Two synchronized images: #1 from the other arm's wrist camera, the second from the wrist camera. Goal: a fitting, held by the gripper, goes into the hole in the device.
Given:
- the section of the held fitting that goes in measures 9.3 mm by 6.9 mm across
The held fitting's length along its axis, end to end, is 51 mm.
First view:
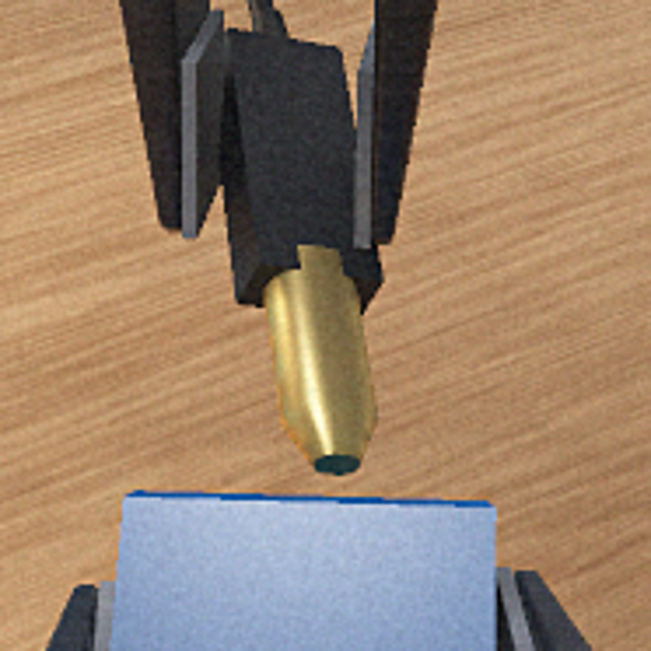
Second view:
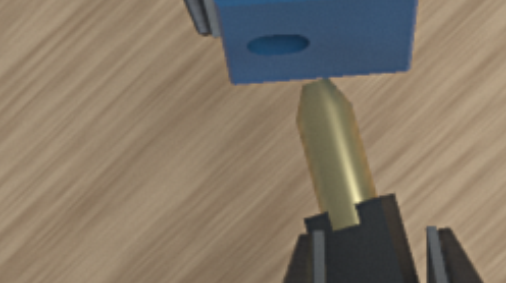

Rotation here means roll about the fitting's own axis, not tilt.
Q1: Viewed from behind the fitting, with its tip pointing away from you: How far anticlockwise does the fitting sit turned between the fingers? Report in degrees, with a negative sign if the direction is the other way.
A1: +23.8
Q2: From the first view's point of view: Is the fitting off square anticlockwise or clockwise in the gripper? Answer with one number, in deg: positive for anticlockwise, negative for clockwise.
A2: -23.8
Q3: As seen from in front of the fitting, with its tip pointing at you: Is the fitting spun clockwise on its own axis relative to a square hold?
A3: Yes
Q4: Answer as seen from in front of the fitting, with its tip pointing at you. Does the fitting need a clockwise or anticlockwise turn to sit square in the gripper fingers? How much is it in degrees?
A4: Anticlockwise, 23.8 deg
